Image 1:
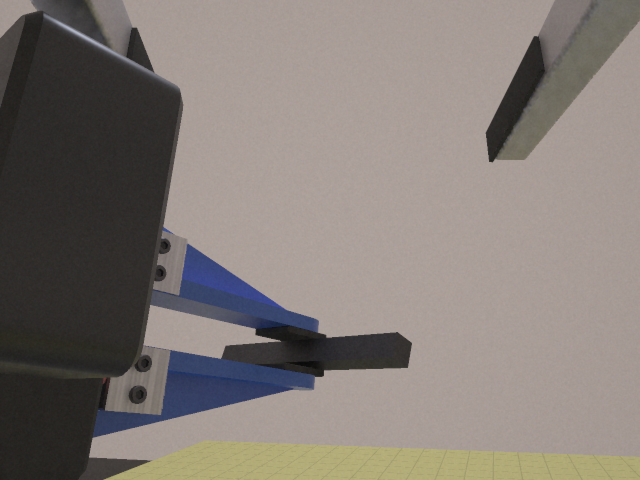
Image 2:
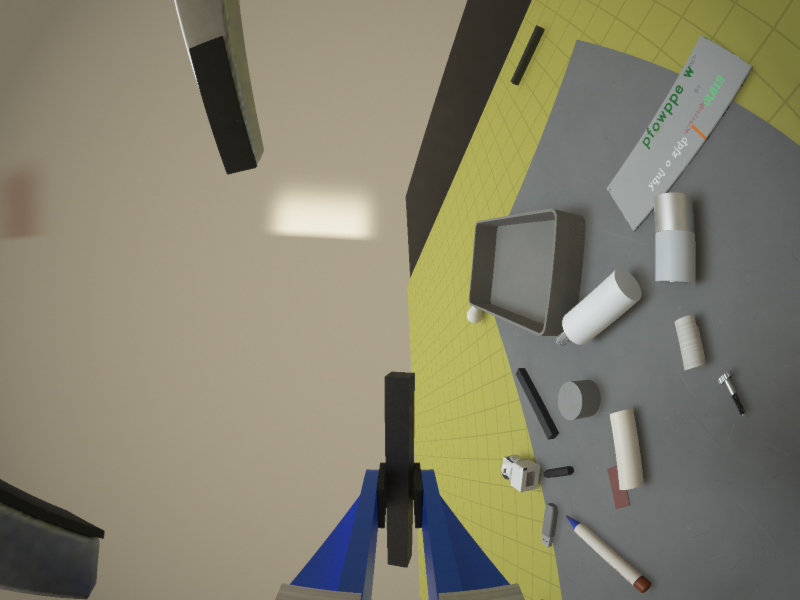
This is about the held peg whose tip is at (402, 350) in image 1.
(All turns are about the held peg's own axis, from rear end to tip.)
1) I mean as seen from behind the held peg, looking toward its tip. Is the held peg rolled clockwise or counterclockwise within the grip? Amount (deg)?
counterclockwise, 15°

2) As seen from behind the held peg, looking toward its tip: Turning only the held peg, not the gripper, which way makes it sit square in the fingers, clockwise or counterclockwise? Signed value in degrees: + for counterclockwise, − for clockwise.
-15

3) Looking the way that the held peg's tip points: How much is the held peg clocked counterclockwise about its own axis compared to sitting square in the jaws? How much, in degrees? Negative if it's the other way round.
+15
